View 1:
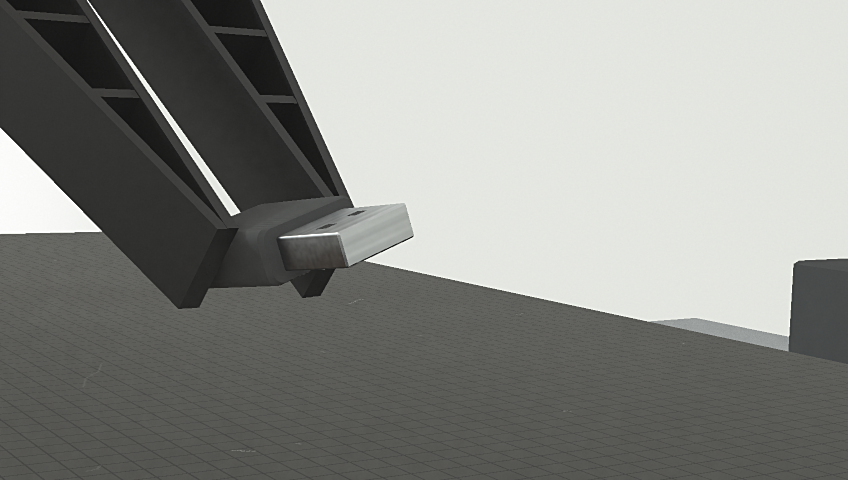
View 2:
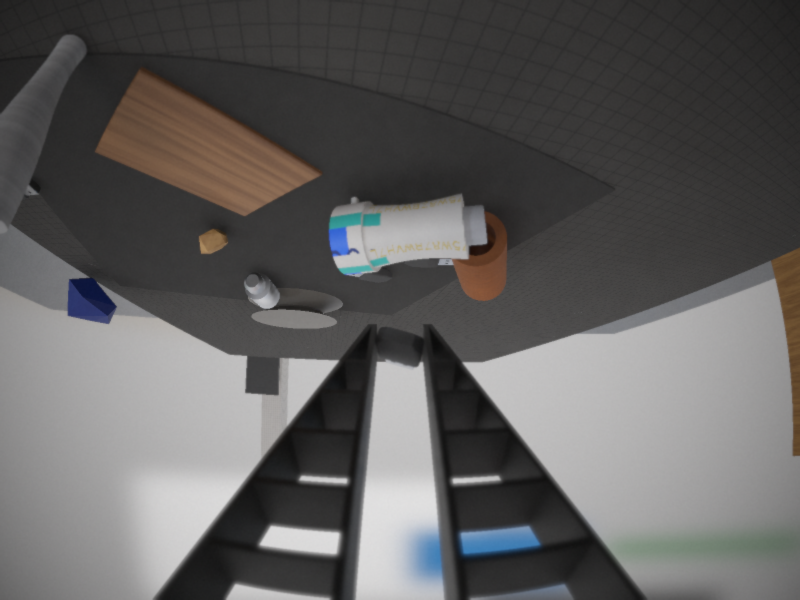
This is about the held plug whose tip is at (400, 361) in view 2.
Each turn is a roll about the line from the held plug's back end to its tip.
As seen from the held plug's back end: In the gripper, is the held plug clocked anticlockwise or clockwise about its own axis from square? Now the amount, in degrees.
16 degrees clockwise
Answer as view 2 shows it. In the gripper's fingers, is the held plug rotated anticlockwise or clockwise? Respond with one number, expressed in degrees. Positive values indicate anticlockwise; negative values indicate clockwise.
-16
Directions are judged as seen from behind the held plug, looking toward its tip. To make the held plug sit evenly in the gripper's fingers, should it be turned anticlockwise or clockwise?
Anticlockwise
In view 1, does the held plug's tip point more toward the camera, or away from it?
Toward
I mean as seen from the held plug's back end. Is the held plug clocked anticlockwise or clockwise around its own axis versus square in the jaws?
Clockwise
